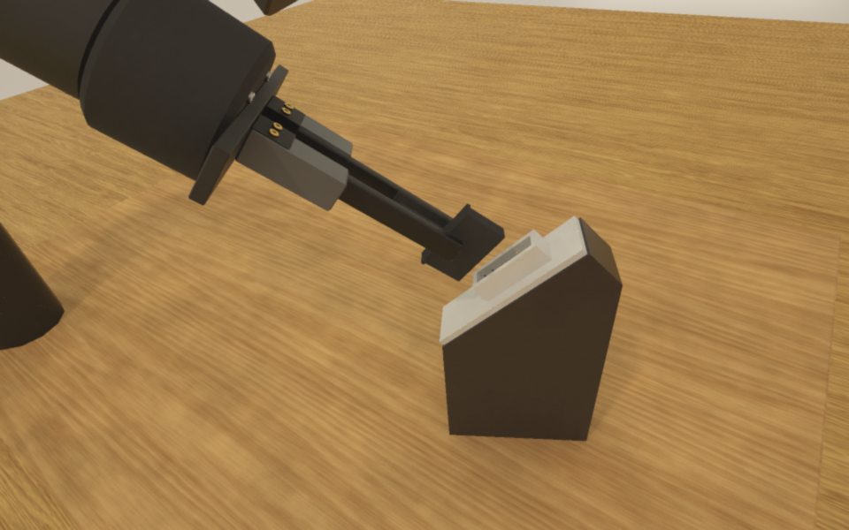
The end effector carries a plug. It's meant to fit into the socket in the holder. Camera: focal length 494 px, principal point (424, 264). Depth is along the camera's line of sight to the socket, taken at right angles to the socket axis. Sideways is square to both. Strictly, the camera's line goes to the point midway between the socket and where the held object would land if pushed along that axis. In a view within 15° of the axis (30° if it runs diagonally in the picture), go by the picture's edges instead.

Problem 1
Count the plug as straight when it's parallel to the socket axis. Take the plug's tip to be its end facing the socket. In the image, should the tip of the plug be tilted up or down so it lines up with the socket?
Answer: down

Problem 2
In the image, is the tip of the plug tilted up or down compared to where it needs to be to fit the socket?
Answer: up

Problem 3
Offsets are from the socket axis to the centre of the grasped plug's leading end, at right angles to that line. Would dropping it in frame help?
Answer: No

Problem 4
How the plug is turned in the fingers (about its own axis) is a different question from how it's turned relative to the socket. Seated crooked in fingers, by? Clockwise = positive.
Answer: +9°

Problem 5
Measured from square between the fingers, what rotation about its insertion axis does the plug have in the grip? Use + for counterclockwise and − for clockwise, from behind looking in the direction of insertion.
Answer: -9°

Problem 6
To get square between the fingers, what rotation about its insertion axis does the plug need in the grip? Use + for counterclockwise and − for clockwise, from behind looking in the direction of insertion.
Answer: 9°
